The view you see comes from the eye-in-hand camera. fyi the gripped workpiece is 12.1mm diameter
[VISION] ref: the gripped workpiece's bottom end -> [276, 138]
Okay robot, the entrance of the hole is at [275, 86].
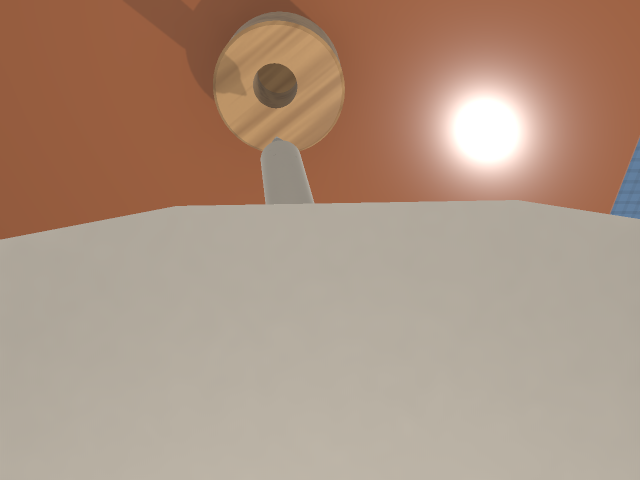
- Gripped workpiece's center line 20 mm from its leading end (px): [281, 163]
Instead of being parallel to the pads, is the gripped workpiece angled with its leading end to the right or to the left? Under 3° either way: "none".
Left
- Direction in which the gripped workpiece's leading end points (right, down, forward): [-0.14, -0.54, 0.83]
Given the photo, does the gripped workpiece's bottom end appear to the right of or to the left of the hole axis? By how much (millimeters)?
Right, 3.5 mm
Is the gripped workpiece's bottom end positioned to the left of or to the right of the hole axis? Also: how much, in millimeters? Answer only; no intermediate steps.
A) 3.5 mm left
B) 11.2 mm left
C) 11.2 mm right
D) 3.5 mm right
D
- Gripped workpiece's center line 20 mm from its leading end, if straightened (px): [273, 162]
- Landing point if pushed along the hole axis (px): [279, 117]
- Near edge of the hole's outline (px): [279, 63]
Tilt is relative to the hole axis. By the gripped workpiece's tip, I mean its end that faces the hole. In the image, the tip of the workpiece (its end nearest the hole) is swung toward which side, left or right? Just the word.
left
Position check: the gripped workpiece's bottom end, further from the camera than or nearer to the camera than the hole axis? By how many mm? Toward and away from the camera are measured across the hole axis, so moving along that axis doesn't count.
Further, 10.9 mm
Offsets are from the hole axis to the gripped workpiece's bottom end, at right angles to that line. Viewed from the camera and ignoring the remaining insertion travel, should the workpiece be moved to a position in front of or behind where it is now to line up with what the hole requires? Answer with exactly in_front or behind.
in_front
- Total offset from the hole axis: 11.4 mm
